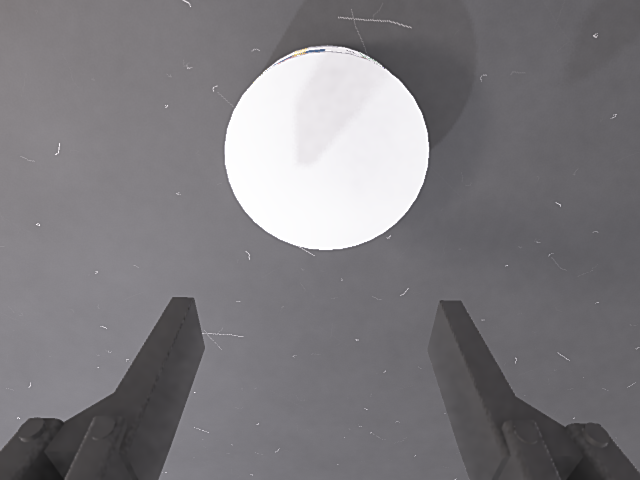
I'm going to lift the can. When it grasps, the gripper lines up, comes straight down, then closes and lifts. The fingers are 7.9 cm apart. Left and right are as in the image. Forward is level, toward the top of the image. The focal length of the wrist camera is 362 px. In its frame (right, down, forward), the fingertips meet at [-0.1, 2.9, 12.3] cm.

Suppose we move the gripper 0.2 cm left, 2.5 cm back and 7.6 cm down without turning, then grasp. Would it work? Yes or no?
No
